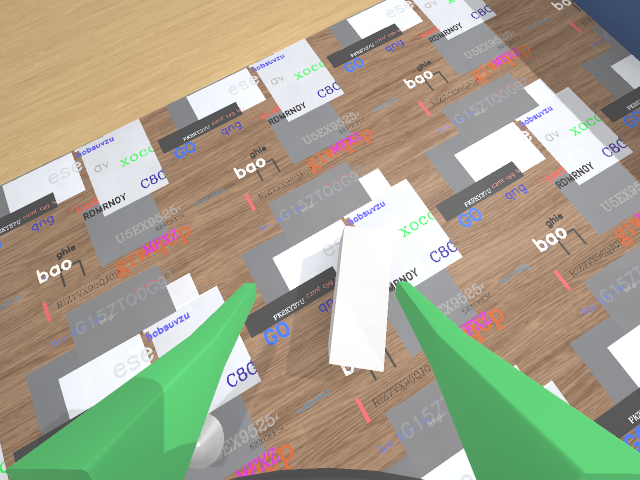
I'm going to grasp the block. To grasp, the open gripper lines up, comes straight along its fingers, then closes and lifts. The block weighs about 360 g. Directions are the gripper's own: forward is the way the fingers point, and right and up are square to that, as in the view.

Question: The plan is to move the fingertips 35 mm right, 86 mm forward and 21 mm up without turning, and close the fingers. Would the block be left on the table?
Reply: Yes

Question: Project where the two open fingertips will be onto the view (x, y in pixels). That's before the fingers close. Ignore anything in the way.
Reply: (318, 219) and (407, 218)

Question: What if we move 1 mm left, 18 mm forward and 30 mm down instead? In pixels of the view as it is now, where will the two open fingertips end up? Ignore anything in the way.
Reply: (266, 313) and (382, 313)

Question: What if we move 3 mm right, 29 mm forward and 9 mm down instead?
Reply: (272, 279) and (386, 278)
